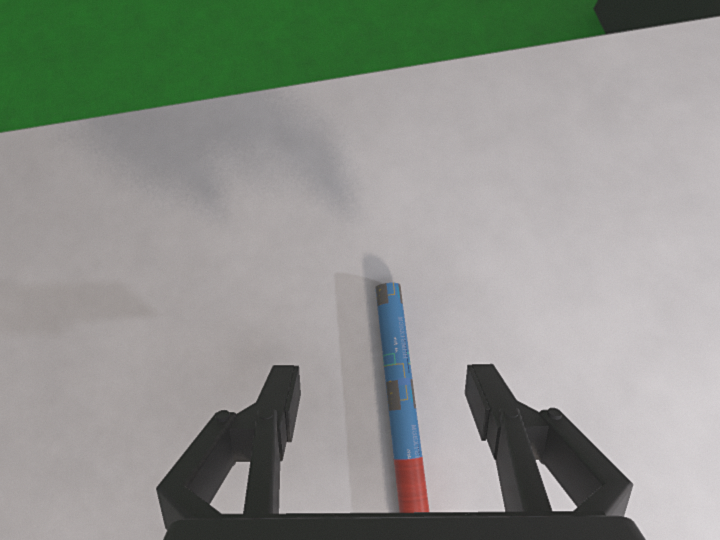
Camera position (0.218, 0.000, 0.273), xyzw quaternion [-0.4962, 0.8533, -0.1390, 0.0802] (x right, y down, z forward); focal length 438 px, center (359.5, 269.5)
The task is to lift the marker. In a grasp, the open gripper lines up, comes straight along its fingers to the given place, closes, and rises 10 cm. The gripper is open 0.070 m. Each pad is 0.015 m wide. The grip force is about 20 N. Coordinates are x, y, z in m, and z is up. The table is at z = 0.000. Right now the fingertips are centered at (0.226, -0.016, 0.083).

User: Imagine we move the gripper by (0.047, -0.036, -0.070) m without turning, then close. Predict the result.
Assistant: It's held firmly, and lifts cleanly.

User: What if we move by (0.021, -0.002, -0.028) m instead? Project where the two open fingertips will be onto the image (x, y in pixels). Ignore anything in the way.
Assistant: (291, 344) and (432, 343)

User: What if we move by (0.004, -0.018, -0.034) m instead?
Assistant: (337, 358) and (475, 358)

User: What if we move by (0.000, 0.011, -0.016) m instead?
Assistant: (283, 394) and (437, 393)

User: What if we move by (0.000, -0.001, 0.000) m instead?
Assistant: (301, 379) and (466, 378)
